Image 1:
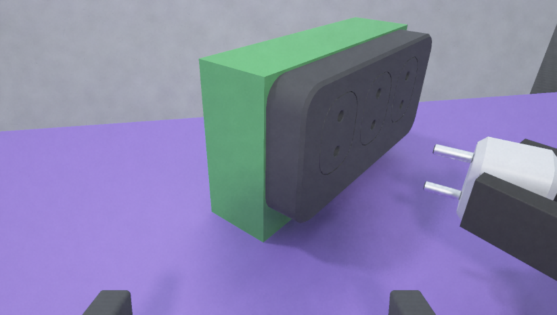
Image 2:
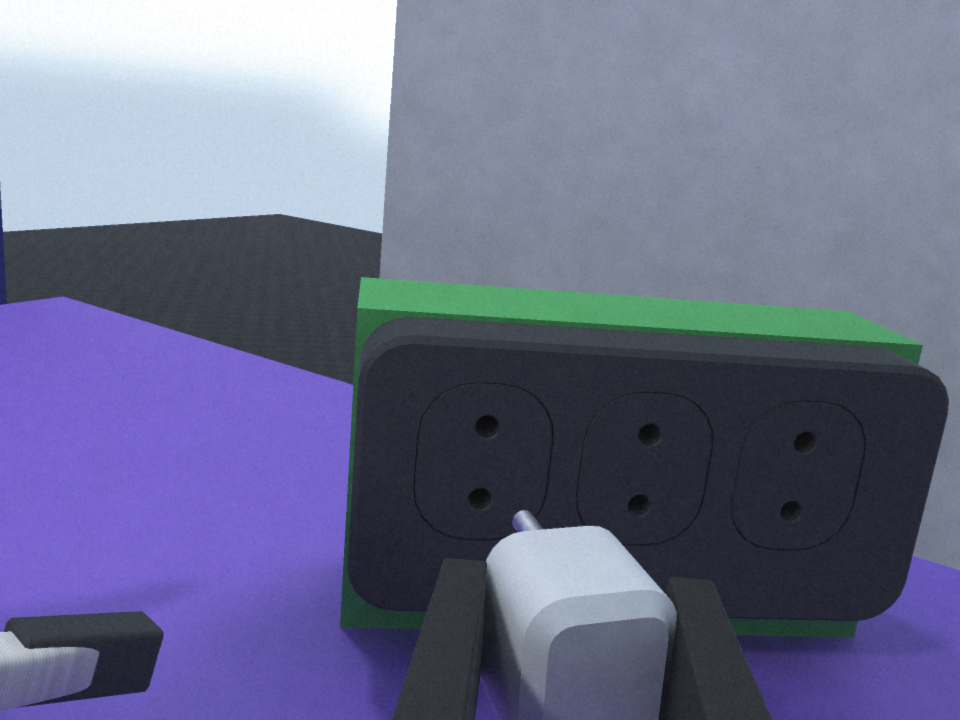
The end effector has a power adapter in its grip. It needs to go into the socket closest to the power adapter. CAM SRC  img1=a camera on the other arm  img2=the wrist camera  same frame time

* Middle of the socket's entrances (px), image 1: (339,134)
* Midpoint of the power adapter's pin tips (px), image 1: (428,167)
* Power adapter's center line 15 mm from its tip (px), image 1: (466,177)
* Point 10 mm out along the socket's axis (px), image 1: (357,140)
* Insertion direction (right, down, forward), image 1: [-0.77, -0.33, 0.54]
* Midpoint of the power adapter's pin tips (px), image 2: (519,562)
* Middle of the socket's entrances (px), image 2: (483,463)
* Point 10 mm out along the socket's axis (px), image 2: (488,480)
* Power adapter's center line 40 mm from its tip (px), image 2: (597,688)
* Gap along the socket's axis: 43 mm
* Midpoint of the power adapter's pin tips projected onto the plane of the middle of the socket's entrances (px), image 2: (493,474)
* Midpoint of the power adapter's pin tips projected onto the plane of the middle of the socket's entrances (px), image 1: (341,137)
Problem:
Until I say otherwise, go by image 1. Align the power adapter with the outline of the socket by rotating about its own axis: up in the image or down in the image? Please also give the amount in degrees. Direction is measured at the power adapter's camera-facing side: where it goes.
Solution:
Up, 2 deg
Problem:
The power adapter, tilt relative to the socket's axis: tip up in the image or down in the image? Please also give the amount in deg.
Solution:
Down, 5 deg
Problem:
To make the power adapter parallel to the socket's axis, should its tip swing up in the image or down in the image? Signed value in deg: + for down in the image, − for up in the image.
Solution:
-5
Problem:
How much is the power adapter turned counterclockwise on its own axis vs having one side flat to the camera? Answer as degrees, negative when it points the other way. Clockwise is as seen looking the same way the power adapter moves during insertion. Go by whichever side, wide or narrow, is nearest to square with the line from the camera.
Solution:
31
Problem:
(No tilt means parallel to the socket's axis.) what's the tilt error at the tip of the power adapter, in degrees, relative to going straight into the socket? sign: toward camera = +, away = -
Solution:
+8°
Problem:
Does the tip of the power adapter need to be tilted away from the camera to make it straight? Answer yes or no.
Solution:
yes
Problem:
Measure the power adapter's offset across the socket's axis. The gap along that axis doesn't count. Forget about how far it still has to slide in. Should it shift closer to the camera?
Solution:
Yes
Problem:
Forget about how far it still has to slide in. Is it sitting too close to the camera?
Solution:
No
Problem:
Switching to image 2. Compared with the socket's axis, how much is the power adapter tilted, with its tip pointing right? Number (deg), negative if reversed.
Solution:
-9
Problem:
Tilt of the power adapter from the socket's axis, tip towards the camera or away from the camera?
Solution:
Towards
